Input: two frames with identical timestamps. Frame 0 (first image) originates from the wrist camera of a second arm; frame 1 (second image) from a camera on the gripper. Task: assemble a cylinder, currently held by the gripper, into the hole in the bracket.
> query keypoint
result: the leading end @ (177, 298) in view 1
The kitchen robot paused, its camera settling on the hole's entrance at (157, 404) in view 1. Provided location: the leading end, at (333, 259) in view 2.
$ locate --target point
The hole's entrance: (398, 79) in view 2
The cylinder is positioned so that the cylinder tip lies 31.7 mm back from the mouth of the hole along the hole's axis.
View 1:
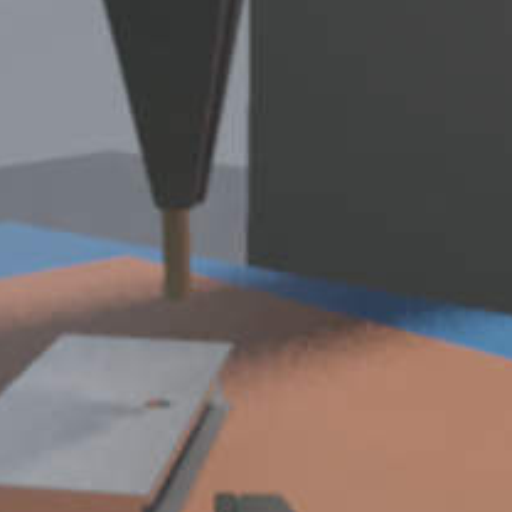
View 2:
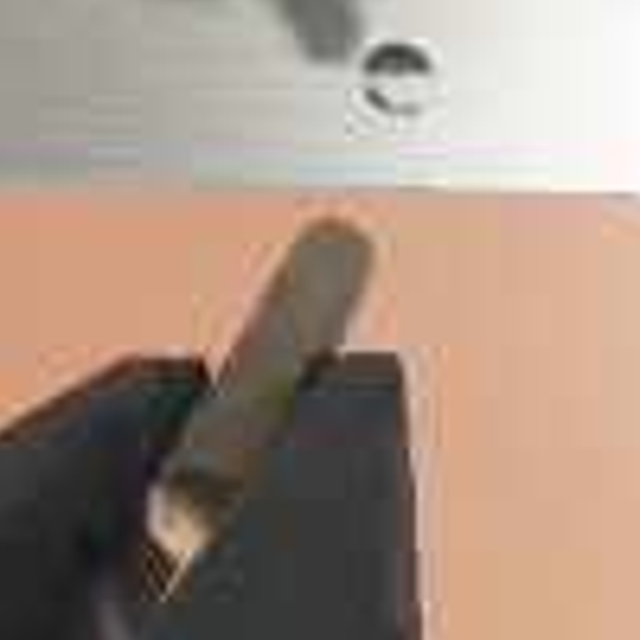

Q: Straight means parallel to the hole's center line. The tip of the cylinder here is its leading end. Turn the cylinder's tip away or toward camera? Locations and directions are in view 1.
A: away
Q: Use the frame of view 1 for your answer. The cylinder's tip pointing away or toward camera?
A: toward
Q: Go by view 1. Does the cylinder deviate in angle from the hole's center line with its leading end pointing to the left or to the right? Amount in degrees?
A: 0°
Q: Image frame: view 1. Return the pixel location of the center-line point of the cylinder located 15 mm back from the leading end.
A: (176, 245)
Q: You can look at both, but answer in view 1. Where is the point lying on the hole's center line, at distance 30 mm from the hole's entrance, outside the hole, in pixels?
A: (154, 305)
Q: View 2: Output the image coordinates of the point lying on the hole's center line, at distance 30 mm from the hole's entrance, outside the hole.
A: (312, 185)
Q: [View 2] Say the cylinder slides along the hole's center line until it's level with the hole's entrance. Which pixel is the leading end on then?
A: (418, 136)
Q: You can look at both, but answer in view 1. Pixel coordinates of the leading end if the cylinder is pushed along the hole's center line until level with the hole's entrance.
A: (179, 403)
